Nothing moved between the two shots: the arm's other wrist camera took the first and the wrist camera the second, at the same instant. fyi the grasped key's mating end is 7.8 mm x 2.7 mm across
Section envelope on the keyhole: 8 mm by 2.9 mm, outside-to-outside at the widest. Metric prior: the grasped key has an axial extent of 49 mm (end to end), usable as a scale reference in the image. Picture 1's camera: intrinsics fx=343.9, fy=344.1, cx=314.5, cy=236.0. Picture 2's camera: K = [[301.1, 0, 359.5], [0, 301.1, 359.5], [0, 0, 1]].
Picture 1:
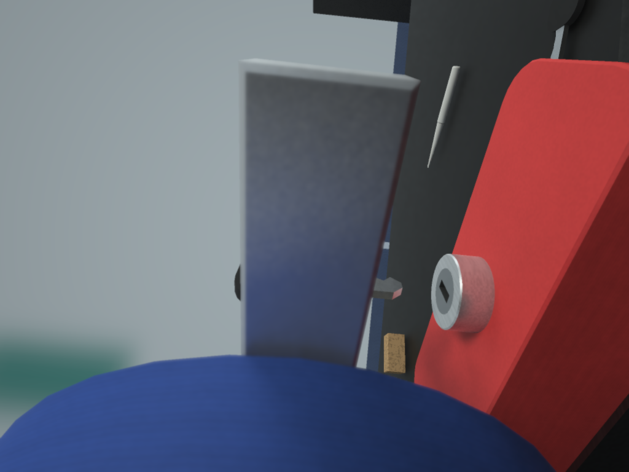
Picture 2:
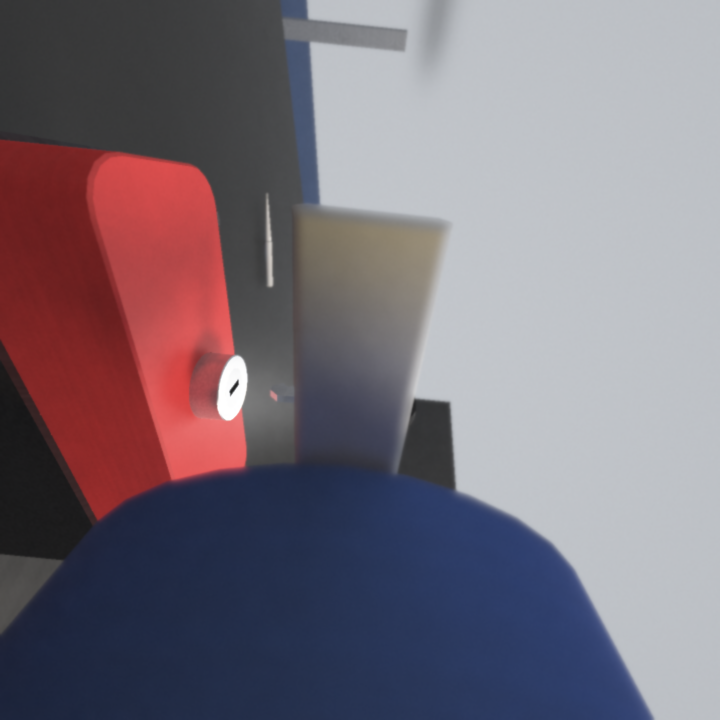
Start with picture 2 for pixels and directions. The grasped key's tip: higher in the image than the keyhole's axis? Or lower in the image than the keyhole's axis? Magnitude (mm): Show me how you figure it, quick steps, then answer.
Leading end at (271, 390), keyhole at (234, 387)
Gap along the axis ≈ 13.0 mm
Pushed straight in, it lands at (233, 387)
Its miss has a component of 0.5 px toward the top of the picture
Scale that way ≈ 2.94 px/mm
Offset = 0.5 / 2.94 = 0.2 mm
Answer: higher, 0.2 mm
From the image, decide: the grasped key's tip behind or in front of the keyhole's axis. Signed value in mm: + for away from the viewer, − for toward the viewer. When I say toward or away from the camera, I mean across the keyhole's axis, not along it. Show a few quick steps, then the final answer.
Picture 2: leading end at (271, 390), keyhole at (234, 387)
Picture 1: leading end at (401, 288), keyhole at (444, 291)
Let g be the gap along the axis, d the offset away from picture 2's camera, and s the offset downward in picture 2
s ≈ -0.2 mm
In picture 2 it looks 11.9 mm out along the axis: 0.93 g + 0.37 d = 11.9
In picture 1 it looks 0.6 mm across the axis (down is positive): -0.95 d - 0.31 s = 0.6
Solving: g = 13.0 mm, d = -0.6 mm
Answer: -0.6
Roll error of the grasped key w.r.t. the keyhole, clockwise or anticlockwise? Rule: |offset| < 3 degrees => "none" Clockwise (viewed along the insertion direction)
none
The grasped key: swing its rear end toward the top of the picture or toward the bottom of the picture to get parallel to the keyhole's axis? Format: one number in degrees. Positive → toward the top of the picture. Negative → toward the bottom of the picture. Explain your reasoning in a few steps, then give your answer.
Leading end at (271, 390)
30 mm back along its center line: (358, 398)
If it were straight, that would be at (358, 399)
The difference has a component of 0.9 px toward the top of the picture
At about 2.94 px/mm, that's 0.9 / 2.94 = 0.3 mm
Its rear end leans asin(0.3 / 30) = 1° that way, so its leading end points toward the bottom of the picture
Answer: -1
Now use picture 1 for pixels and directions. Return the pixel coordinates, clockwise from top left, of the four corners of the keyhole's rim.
(441, 279), (449, 295), (446, 303), (439, 286)
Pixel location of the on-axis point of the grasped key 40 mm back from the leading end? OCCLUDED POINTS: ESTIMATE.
(268, 276)
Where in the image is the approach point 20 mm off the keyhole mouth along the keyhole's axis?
(377, 284)
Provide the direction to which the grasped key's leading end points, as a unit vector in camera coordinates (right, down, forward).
[1.00, 0.09, 0.00]
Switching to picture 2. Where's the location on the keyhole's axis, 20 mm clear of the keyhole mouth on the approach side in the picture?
(292, 393)
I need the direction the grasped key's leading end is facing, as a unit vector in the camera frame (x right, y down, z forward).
[-1.00, -0.09, 0.00]
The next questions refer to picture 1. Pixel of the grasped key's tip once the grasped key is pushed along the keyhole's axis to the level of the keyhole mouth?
(444, 293)
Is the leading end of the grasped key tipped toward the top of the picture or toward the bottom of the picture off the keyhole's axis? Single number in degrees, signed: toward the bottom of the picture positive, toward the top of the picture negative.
-1
